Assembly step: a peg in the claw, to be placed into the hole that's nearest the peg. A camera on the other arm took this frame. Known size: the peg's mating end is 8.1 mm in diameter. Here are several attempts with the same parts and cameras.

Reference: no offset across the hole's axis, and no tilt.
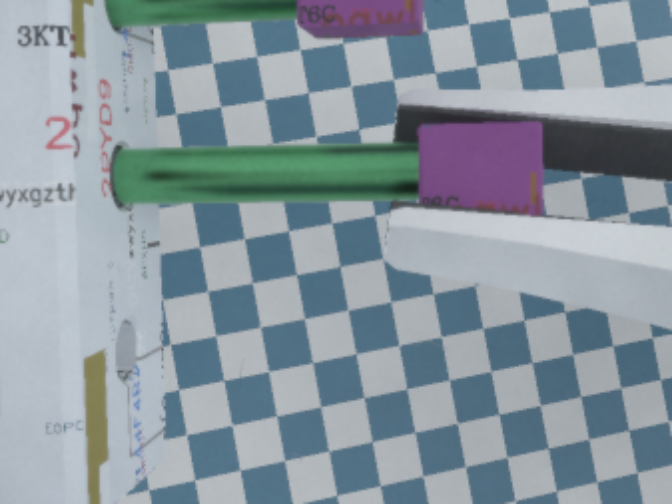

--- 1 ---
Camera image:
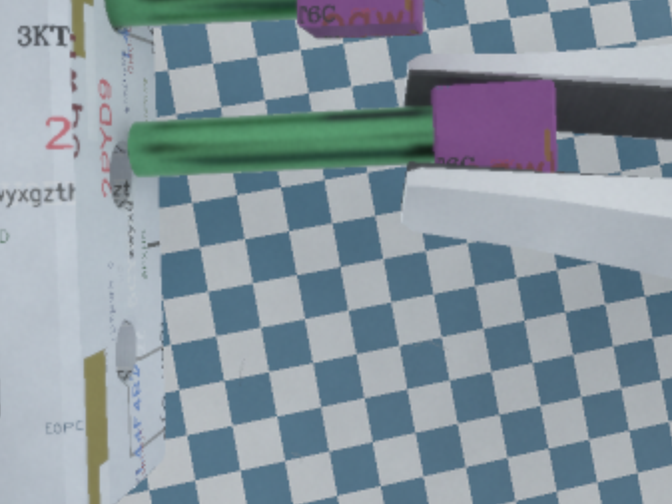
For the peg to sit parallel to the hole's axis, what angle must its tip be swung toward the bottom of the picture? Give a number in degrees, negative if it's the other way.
-2

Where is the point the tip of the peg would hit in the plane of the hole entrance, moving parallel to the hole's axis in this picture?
(125, 150)

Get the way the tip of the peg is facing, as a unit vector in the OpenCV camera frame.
[-0.99, 0.04, 0.14]
